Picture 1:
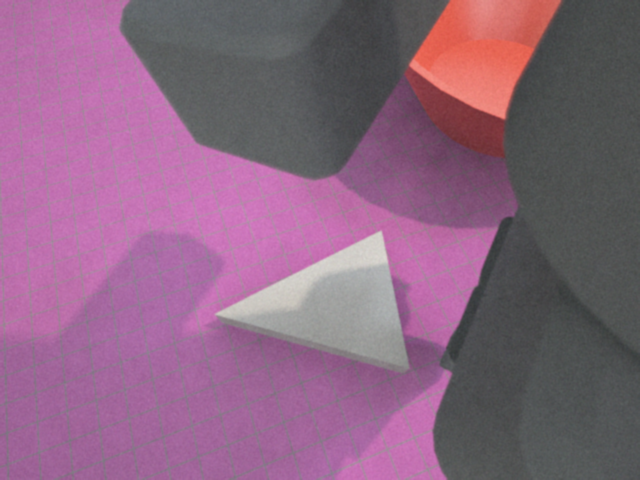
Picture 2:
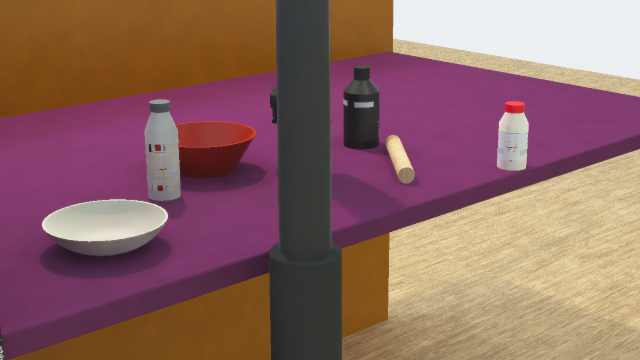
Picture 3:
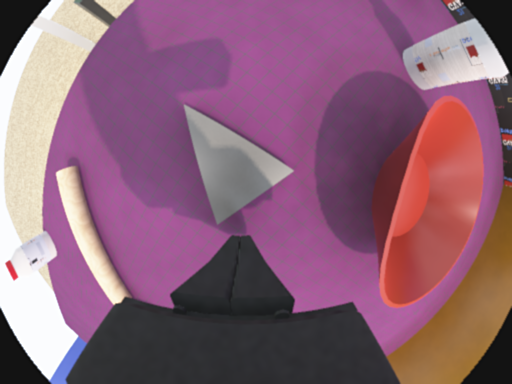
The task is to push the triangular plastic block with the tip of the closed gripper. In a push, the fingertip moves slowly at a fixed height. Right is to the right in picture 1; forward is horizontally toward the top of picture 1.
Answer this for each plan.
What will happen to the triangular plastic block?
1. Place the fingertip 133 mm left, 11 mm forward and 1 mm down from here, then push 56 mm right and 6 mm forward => It slides along with almost no turn.
